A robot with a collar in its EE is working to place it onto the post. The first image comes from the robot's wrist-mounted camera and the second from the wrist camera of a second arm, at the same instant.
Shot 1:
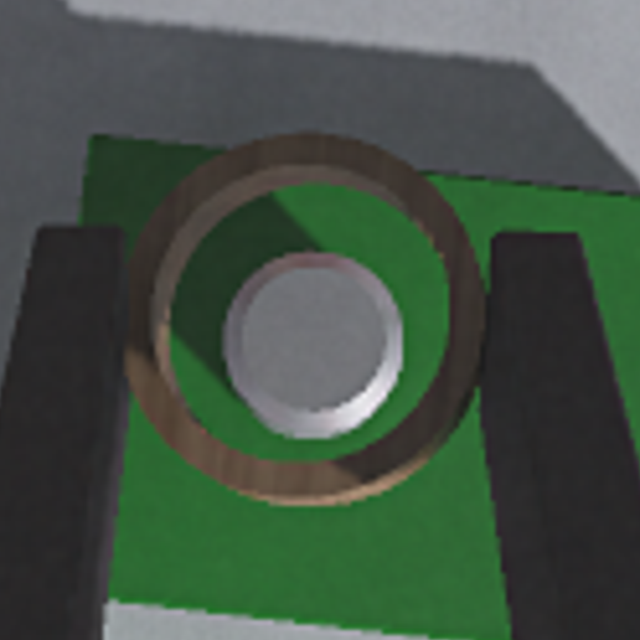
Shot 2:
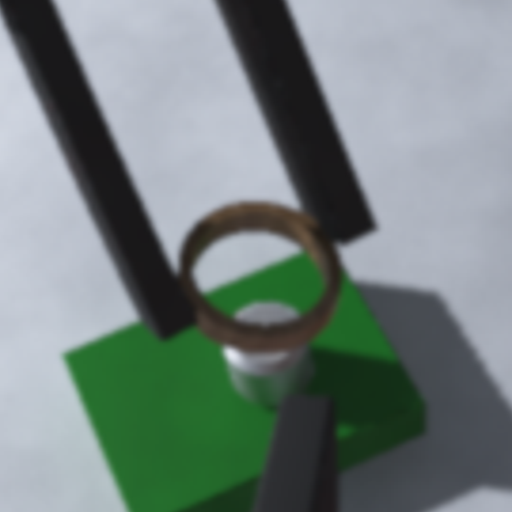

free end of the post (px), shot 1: (314, 338)
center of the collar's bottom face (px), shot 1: (310, 325)
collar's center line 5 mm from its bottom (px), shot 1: (302, 315)
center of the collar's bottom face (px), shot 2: (258, 286)
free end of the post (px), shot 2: (264, 333)
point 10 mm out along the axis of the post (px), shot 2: (260, 309)
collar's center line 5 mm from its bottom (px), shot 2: (260, 272)
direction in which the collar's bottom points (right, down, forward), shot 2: [-0.21, 0.56, 0.80]
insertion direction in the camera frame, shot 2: [-0.02, 0.55, 0.84]
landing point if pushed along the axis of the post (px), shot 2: (266, 330)
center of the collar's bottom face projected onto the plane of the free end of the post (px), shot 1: (307, 343)
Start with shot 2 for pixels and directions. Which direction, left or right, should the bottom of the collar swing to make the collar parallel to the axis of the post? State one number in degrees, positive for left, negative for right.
-11
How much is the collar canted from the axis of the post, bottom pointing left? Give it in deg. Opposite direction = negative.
11
